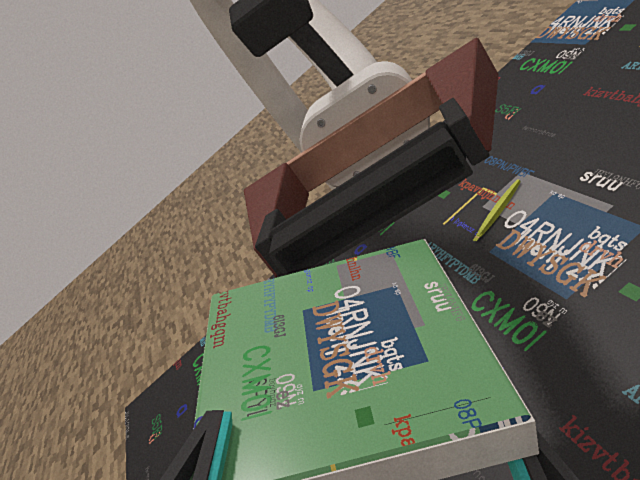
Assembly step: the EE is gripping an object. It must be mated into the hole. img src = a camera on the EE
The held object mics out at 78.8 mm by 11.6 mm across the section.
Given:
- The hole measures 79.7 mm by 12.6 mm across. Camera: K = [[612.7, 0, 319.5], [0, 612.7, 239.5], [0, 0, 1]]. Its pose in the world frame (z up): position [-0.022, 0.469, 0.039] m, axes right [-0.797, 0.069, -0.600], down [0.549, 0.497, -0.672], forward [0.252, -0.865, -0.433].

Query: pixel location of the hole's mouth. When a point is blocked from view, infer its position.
(367, 215)
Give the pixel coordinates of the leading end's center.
(321, 279)
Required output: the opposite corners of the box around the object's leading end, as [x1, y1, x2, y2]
[212, 239, 428, 317]
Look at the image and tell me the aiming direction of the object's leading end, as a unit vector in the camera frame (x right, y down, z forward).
[-0.09, -0.41, 0.91]
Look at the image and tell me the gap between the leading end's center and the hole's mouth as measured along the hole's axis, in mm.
23 mm
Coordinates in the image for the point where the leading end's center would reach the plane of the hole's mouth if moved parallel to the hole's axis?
(321, 252)
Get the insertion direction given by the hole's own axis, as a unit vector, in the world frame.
[0.00, -0.99, -0.14]
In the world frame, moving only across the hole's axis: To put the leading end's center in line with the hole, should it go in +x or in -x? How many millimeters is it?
-x, 24 mm
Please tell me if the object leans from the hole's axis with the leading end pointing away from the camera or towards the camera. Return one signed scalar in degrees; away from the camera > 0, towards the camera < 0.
-1.3
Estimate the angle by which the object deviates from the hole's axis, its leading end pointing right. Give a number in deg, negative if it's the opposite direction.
-6.1
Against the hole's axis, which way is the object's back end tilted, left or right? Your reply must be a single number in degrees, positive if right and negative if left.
6.1
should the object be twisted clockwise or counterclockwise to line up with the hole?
counterclockwise
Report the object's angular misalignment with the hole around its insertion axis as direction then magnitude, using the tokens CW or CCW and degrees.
CW 20.5
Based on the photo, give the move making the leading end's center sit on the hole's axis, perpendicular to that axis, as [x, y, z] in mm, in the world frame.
[-23.6, -0.3, 1.9]
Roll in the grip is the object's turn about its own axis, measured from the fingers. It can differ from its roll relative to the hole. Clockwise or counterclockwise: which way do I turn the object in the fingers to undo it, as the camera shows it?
clockwise
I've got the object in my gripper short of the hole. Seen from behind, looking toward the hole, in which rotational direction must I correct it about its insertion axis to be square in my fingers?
Clockwise
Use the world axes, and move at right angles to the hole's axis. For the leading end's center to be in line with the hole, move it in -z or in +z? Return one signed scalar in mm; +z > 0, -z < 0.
2
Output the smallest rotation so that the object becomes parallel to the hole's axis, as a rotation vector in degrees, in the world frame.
[4, 1, -4]
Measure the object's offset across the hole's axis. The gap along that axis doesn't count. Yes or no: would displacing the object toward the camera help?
Yes
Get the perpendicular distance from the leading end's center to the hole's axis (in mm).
24 mm
